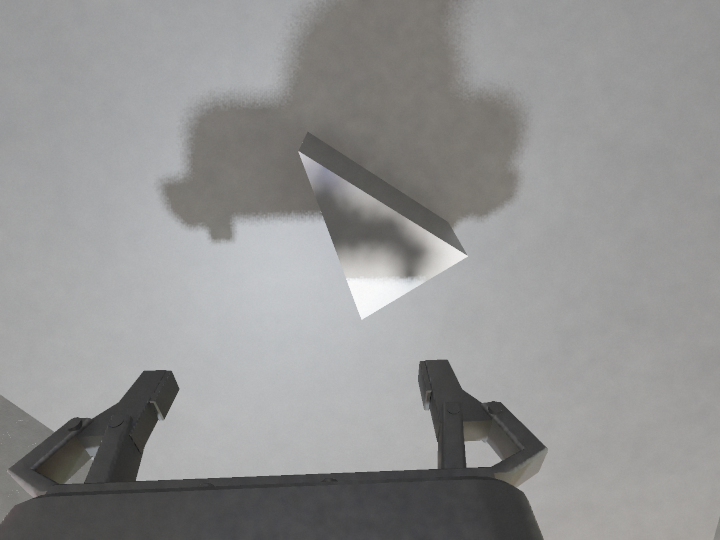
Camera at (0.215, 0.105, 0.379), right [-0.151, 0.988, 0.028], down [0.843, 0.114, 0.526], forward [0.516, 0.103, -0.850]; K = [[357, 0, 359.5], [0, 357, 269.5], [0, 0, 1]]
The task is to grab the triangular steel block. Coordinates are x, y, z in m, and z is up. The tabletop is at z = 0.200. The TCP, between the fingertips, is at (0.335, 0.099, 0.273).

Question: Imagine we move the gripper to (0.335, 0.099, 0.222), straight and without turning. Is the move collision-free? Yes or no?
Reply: Yes
